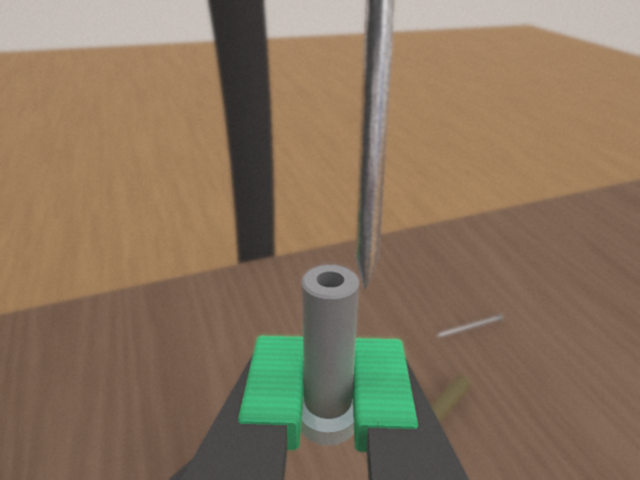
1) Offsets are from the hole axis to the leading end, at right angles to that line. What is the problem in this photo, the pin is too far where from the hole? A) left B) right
B

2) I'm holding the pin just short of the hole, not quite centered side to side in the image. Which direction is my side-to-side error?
Rightward.

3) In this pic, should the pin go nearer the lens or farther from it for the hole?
Farther

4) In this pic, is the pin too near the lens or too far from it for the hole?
Too near

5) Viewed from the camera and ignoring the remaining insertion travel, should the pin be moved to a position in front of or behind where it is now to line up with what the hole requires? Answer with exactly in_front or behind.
behind

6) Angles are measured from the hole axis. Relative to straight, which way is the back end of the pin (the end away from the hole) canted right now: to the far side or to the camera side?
Far side

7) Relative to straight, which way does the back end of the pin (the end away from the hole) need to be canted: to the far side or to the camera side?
Camera side

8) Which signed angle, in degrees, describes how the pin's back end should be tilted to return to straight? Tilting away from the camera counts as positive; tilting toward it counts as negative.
-10°
